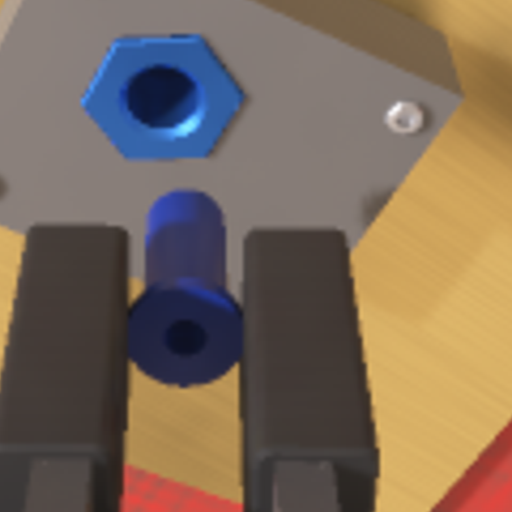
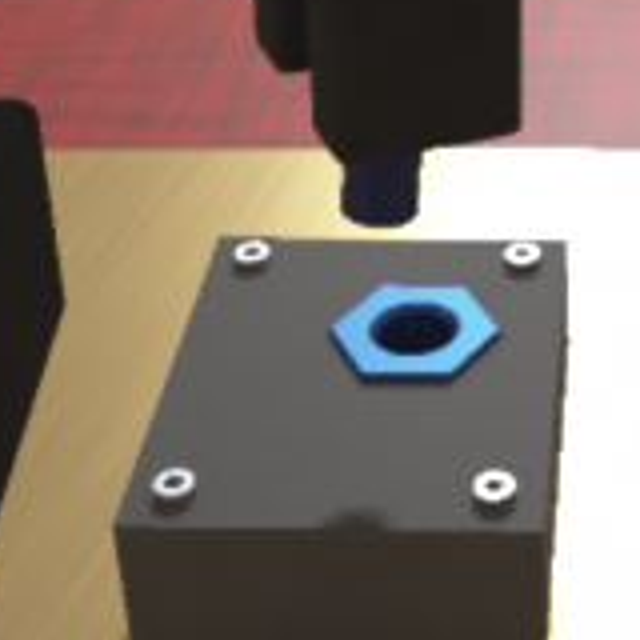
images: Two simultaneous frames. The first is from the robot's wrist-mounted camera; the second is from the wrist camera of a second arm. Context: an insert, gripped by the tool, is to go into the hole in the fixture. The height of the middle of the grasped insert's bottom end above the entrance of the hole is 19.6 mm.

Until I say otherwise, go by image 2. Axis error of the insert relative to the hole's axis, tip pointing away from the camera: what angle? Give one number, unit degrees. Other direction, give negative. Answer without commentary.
-2

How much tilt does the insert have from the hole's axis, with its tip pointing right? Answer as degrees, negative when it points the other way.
-7

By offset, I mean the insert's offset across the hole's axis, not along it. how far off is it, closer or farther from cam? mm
closer, 4 mm

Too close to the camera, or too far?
Too close.

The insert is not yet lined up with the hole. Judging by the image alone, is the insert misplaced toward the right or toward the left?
Toward the left

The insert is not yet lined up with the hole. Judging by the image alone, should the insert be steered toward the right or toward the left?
Toward the right
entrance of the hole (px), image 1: (162, 102)
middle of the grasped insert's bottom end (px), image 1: (185, 223)
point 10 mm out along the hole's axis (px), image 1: (161, 147)
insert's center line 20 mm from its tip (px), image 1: (185, 320)
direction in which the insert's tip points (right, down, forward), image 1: [-0.02, -0.45, 0.89]
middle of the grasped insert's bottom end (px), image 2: (379, 209)
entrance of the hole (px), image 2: (414, 328)
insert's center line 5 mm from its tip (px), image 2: (382, 170)
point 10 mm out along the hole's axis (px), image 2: (409, 258)
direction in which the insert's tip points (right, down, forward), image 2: [-0.10, 0.92, 0.39]
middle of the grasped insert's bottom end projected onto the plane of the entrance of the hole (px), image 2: (390, 351)
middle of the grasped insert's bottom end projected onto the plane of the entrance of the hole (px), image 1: (186, 129)

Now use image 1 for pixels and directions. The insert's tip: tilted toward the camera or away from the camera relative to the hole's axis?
away

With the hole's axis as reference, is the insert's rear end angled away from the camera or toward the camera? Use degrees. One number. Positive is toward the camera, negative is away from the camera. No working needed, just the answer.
7
